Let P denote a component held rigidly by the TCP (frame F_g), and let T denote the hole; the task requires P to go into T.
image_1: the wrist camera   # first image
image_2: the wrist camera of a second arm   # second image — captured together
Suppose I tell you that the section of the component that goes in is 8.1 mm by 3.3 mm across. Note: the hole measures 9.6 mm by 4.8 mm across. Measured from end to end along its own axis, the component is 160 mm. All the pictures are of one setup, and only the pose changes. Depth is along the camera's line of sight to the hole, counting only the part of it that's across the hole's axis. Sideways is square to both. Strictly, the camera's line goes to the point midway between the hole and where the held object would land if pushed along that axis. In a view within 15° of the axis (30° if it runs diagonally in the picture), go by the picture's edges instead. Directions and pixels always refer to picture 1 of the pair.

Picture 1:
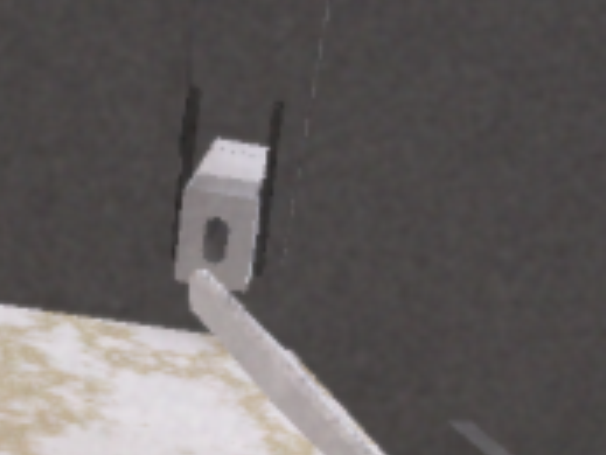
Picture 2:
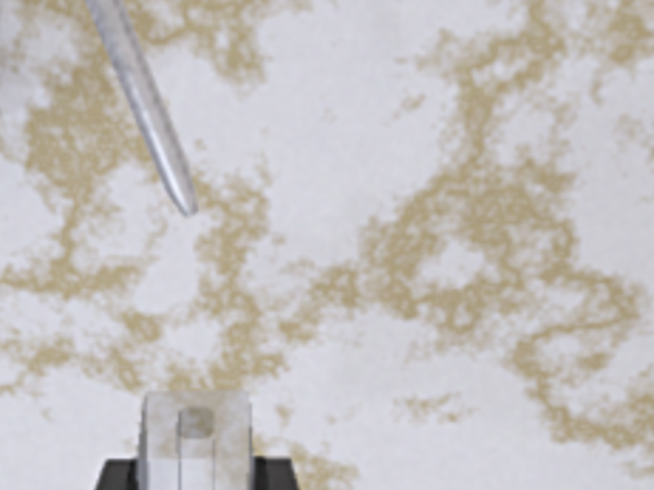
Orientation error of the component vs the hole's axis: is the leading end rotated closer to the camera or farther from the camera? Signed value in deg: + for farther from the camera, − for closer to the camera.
+13

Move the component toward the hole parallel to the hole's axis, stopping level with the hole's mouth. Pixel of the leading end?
(216,240)

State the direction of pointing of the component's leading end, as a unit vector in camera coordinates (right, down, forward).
[-0.37, -0.36, 0.86]

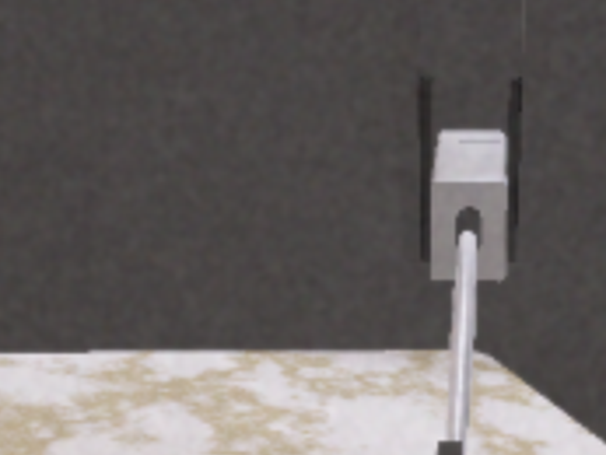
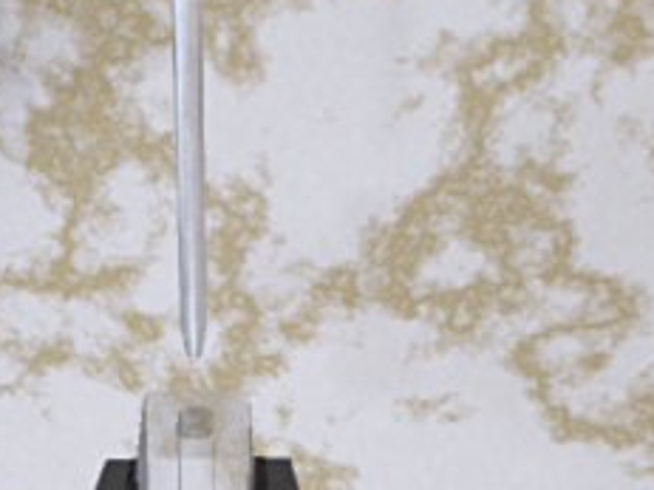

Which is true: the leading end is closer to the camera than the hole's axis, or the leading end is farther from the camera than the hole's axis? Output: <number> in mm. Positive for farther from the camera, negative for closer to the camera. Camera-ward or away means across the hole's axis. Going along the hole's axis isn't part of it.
0

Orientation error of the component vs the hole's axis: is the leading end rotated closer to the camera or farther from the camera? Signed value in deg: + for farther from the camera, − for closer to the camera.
0

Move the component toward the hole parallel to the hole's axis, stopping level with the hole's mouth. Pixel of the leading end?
(468,231)

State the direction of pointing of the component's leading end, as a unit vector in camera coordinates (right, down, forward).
[0.03, -0.43, 0.90]

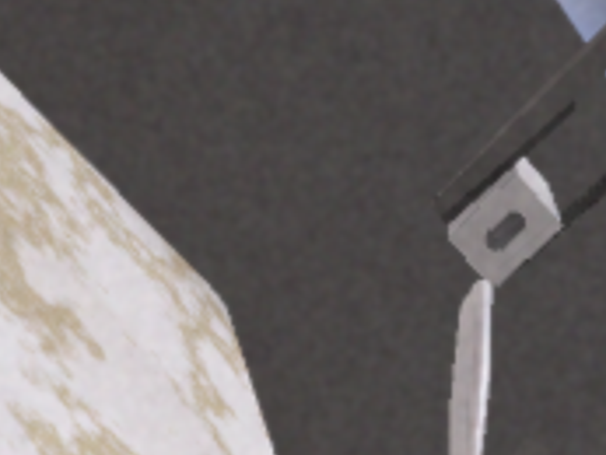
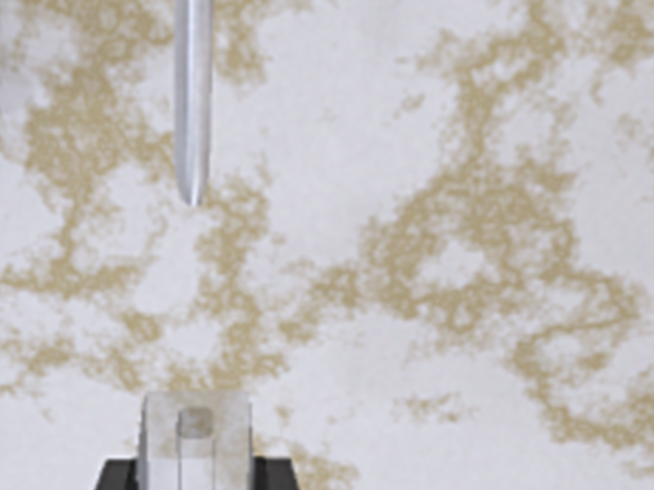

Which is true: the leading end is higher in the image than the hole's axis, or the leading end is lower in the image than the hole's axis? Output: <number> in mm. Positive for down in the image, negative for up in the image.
+6

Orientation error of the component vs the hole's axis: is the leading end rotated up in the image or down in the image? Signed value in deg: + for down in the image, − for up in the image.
+1

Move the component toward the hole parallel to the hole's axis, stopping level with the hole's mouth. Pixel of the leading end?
(474,261)

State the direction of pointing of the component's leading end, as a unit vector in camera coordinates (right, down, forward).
[0.04, -0.35, 0.93]
